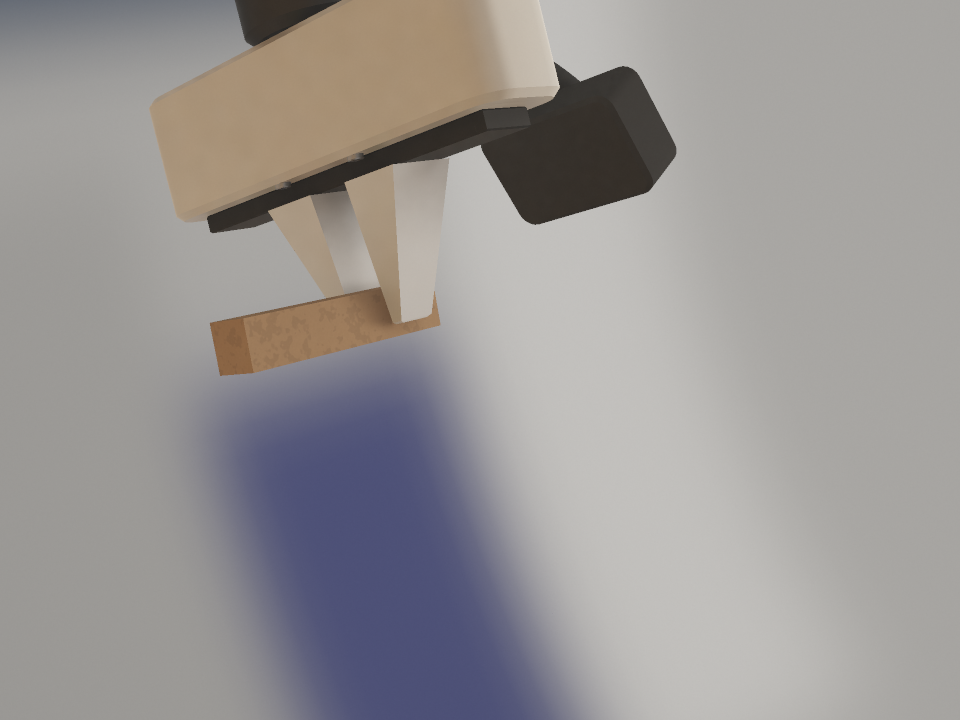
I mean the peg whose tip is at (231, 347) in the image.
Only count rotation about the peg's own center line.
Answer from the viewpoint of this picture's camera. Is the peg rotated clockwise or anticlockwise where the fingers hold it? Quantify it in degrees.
Clockwise, 5 degrees
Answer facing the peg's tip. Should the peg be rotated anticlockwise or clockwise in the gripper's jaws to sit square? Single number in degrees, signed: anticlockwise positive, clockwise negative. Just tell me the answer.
+5
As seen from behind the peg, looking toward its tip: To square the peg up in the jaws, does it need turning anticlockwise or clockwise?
Clockwise
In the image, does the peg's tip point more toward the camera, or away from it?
Toward
